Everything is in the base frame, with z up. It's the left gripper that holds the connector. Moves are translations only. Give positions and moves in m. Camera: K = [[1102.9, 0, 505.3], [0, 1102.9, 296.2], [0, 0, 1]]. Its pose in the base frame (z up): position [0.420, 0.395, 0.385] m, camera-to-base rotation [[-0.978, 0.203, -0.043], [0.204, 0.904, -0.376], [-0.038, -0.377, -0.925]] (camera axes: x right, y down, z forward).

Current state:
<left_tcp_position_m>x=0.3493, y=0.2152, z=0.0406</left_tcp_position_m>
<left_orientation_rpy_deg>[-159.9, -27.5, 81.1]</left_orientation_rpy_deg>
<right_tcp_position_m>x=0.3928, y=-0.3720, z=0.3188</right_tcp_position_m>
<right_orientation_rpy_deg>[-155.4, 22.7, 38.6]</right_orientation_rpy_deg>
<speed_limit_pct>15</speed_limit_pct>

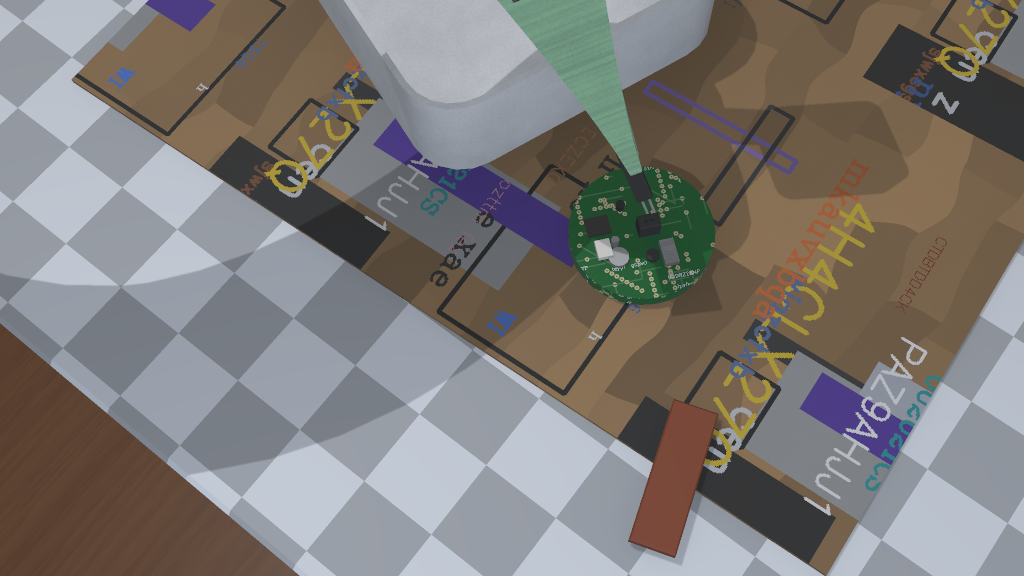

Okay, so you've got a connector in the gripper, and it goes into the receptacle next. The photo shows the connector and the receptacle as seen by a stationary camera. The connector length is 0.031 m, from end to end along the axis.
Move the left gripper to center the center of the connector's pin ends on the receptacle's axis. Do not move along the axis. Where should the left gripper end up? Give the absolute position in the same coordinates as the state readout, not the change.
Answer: x=0.3493, y=0.2152, z=0.0406
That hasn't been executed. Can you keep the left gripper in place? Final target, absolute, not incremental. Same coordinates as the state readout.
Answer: x=0.3493, y=0.2152, z=0.0406
